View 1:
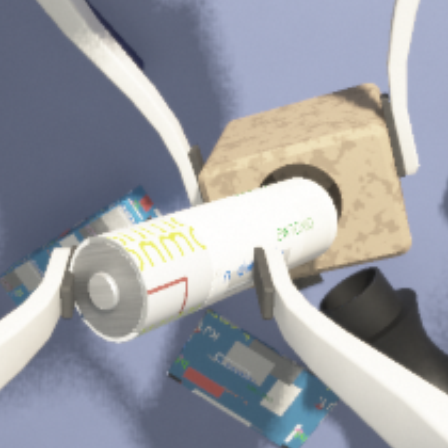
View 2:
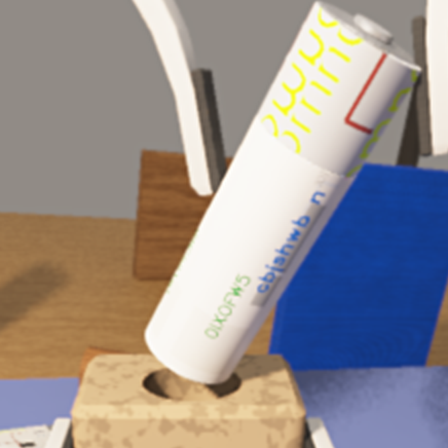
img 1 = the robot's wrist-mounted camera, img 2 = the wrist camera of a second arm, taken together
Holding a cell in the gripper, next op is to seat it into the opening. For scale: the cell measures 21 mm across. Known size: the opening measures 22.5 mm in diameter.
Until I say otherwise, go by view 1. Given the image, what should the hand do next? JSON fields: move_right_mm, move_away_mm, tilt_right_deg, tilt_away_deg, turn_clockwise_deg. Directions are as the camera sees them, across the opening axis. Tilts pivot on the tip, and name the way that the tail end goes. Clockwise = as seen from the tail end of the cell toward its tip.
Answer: {"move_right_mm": -1.3, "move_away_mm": -1.3, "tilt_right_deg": 29, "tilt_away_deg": 2, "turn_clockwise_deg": 0}
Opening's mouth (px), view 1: (298, 205)
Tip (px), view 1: (301, 219)
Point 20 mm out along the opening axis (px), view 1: (293, 232)
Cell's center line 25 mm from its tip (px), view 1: (243, 240)
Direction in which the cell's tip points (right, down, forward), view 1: [0.64, -0.26, 0.72]
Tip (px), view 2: (188, 352)
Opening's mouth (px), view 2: (192, 382)
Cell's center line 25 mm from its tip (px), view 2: (242, 258)
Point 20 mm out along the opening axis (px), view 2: (191, 293)
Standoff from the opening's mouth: 6 mm
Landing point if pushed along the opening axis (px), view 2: (189, 379)
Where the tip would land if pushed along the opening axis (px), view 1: (302, 210)
